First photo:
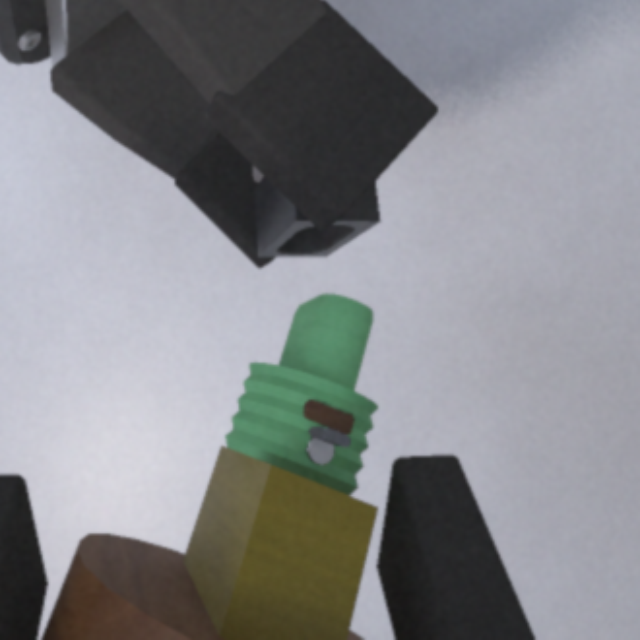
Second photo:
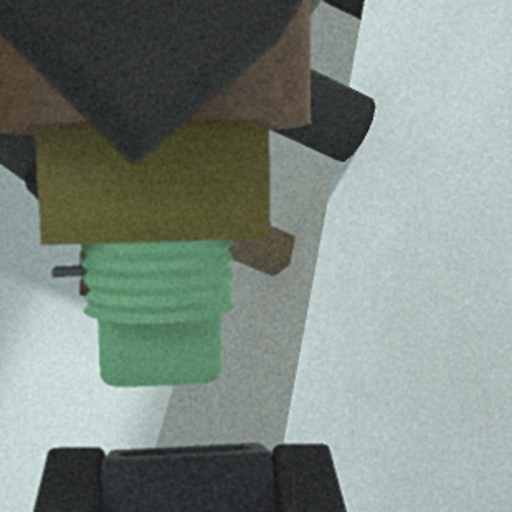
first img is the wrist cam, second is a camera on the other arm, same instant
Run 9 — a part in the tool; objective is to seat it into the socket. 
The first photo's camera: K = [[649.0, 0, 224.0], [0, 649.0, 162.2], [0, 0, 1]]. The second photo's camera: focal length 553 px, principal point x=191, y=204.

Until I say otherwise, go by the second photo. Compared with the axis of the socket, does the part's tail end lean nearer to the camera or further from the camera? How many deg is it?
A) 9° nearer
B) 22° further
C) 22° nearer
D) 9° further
C

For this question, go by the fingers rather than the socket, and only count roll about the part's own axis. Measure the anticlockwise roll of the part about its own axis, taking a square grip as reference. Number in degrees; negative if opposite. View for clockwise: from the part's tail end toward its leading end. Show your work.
Across its leading end, its midline runs from x=103, y=378 to x=218, y=373
Square in the fingers, that would run from x=103, y=382 to x=216, y=370
So it's rolled about 9° clockwise
Final answer: -9

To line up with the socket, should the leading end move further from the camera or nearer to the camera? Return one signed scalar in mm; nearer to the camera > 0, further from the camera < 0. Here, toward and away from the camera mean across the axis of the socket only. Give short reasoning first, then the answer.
The second photo: leading end at x=161, y=376, socket at x=186, y=450
The first photo: leading end at x=333, y=309, socket at x=313, y=241
Let g be the gap along the axis, d the offset away from the second photo's camera, and s the offset to the right in the second photo
s ≈ -3.9 mm
In the second photo it looks 12.5 mm out along the axis: 0.99 g + 0.11 d = 12.5
In the first photo it looks 2.3 mm across the axis (right is positive): 0.95 d - 0.32 s = 2.3
Solving: g = 12.5 mm, d = 1.1 mm
Final answer: 1.1

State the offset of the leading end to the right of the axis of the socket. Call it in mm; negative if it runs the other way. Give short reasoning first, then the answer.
Leading end at x=161, y=376, socket at x=186, y=450
Gap along the axis ≈ 12.4 mm
Pushed straight in, it lands at x=163, y=450
Its miss has a component of 22.6 px to the left
Scale that way ≈ 5.78 px/mm
Offset = 22.6 / 5.78 = 3.9 mm
Final answer: -3.9
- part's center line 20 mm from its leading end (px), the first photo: x=297, y=432
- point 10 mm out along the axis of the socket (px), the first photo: x=318, y=298
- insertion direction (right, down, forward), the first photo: [-0.04, -0.94, 0.34]
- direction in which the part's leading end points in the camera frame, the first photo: [0.34, -0.86, 0.38]
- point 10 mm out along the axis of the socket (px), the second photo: x=183, y=389
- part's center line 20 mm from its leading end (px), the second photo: x=158, y=267
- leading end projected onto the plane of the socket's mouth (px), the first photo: x=326, y=235
